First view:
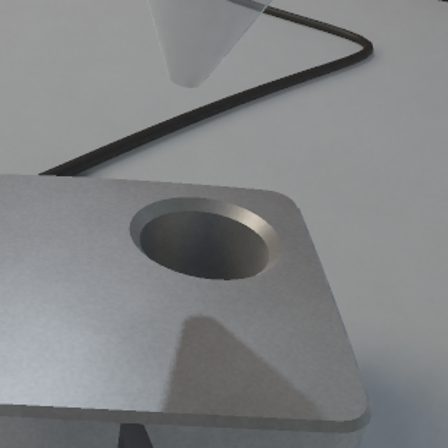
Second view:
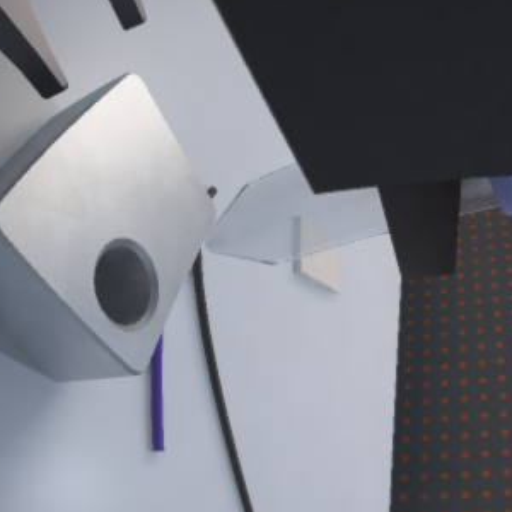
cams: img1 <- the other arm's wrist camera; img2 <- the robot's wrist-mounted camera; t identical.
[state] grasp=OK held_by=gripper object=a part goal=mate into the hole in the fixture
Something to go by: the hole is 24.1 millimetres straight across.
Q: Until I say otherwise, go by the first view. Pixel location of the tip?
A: (185, 78)
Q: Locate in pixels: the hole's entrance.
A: (206, 235)
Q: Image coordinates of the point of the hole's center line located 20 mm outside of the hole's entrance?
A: (221, 135)
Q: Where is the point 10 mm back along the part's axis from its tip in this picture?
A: (197, 24)
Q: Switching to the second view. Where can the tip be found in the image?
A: (211, 243)
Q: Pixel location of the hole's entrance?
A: (128, 284)
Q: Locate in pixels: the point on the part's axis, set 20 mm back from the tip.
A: (266, 222)
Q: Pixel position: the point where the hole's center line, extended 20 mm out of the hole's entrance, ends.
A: (176, 272)
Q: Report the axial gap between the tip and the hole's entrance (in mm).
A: 30.2
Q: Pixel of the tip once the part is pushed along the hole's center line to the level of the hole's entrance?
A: (134, 263)
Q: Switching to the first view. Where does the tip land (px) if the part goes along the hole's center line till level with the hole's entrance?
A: (167, 236)
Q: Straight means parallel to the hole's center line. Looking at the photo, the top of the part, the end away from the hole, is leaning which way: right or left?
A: right
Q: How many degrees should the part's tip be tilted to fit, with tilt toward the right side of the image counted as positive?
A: 6°
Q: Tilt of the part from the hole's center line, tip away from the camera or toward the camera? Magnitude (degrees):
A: 9° away
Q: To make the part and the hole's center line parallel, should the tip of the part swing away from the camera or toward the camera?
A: toward
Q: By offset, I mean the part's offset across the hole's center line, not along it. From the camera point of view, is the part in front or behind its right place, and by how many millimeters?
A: In front, 2.6 mm
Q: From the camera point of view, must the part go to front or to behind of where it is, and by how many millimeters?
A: To behind, 2.6 mm
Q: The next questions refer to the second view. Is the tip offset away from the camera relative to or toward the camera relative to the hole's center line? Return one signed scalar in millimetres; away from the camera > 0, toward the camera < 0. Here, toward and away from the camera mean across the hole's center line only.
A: 4.9
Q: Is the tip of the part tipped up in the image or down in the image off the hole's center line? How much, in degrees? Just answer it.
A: 5° down
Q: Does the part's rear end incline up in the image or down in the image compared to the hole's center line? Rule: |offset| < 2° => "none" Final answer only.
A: up
